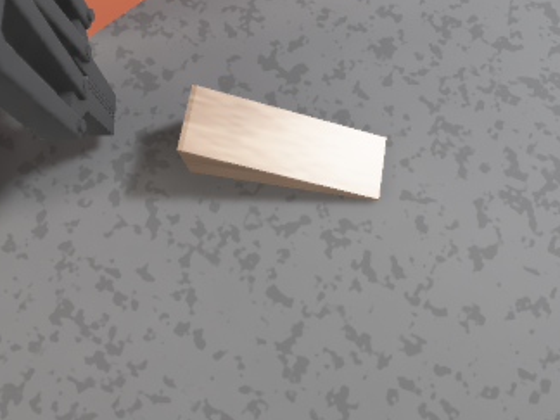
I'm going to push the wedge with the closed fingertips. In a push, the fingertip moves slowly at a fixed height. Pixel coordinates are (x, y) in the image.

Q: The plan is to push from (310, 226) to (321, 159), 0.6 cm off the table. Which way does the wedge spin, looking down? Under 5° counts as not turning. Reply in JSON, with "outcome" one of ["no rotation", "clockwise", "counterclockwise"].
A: {"outcome": "counterclockwise"}
